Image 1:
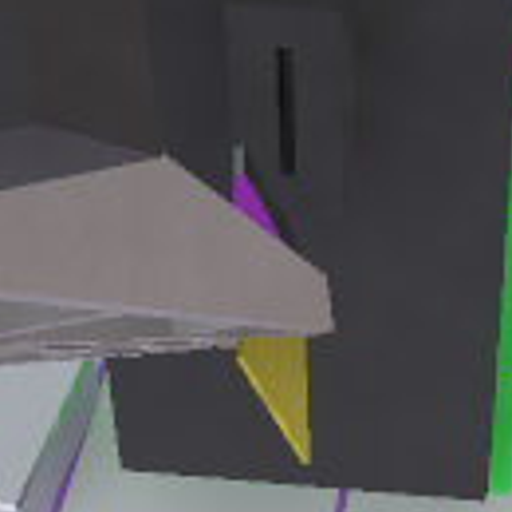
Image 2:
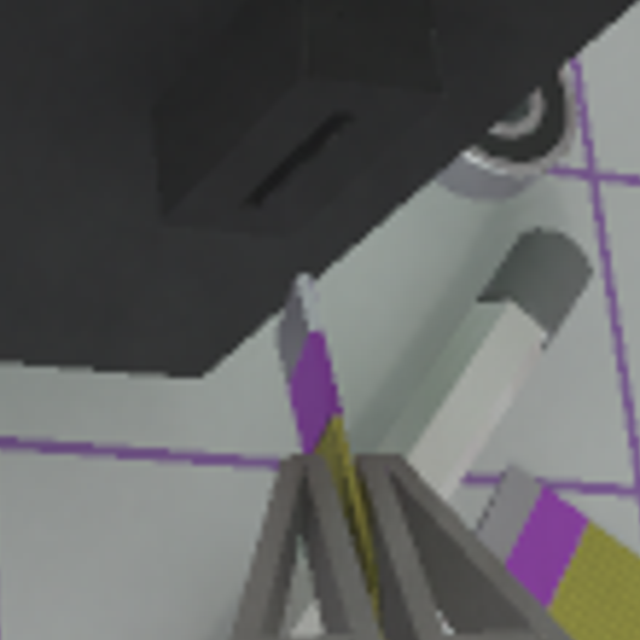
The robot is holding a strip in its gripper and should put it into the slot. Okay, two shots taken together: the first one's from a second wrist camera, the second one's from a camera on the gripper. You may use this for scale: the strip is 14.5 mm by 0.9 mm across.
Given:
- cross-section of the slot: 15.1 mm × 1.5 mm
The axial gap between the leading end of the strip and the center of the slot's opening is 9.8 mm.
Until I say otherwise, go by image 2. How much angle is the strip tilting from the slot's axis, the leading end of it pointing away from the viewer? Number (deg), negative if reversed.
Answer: -7
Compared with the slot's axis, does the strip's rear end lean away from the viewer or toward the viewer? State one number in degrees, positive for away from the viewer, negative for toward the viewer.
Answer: 7
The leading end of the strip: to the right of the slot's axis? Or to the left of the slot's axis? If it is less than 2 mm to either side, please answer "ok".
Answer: ok
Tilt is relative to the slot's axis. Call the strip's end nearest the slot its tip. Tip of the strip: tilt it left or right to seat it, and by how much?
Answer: Right by 7°
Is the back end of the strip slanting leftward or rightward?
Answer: It slants rightward.
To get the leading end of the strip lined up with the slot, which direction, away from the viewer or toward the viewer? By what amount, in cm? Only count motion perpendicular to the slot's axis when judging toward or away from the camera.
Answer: toward, 0.3 cm
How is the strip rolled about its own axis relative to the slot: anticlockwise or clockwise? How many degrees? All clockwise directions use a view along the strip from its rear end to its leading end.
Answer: anticlockwise, 21°
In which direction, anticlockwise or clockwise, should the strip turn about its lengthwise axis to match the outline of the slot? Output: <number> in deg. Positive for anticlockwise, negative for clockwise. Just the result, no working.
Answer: -21
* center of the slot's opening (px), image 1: (286, 115)
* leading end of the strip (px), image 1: (270, 201)
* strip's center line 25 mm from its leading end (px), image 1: (273, 395)
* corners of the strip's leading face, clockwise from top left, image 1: (234, 147), (244, 144), (304, 252), (295, 254)
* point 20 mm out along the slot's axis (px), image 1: (252, 246)
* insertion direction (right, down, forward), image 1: [0.07, -0.69, 0.72]
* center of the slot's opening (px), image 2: (296, 162)
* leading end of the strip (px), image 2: (291, 305)
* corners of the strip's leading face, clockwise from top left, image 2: (296, 276), (309, 273), (287, 332), (274, 335)
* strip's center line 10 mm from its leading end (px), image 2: (323, 441)
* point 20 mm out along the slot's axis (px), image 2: (326, 427)
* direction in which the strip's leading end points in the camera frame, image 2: [-0.20, -0.93, 0.30]
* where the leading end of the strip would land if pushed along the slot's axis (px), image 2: (277, 179)
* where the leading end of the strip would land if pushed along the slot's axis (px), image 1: (286, 139)
